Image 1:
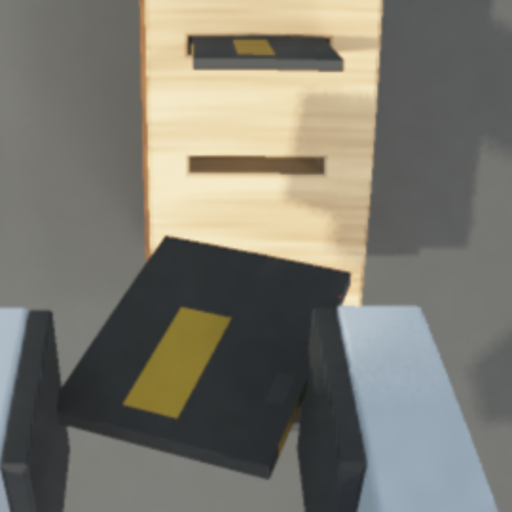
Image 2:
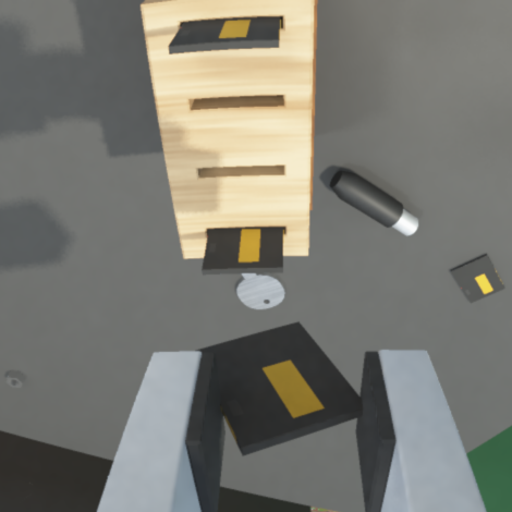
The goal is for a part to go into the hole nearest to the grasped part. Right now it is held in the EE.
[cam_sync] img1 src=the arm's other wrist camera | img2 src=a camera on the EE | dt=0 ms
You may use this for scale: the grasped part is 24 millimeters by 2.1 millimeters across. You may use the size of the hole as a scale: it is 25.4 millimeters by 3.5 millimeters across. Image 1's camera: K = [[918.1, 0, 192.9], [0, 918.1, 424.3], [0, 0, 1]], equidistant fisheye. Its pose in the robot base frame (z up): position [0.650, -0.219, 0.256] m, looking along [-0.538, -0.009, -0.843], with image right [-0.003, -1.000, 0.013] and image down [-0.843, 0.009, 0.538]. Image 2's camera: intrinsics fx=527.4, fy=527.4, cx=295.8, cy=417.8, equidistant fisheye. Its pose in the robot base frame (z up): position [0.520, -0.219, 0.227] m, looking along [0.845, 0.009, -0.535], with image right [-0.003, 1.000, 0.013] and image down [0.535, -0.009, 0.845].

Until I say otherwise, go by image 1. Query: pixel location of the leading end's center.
[256, 258]

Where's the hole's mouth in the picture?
[256, 165]

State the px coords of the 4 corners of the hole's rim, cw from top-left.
[188, 156], [325, 157], [324, 175], [188, 174]

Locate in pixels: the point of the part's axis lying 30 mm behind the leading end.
[162, 430]

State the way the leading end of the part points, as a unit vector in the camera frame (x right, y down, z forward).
[0.36, -0.70, 0.62]

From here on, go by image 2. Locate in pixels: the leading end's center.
[248, 338]

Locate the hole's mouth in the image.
[241, 172]

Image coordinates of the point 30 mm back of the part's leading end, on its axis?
[302, 424]

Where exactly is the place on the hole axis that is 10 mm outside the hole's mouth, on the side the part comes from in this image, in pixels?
[238, 190]

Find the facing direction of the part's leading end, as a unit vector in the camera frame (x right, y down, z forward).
[-0.39, -0.61, 0.69]

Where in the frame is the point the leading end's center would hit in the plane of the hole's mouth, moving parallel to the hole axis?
[258, 188]

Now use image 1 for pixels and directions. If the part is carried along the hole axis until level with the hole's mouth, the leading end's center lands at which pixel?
[231, 135]

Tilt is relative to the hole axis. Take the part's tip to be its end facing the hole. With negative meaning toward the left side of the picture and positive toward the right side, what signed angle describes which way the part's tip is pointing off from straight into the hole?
+25°

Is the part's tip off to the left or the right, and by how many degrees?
The right, 25°

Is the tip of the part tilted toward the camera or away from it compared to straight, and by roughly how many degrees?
Toward the camera, 10°

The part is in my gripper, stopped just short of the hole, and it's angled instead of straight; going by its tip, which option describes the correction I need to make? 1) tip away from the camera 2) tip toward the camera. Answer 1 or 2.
1

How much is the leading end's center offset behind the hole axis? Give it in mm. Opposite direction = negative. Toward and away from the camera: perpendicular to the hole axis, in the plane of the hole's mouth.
-6.9

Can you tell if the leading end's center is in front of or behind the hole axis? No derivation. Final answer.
In front

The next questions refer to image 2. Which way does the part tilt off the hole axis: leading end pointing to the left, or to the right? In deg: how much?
Left, 20°

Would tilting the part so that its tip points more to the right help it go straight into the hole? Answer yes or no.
yes
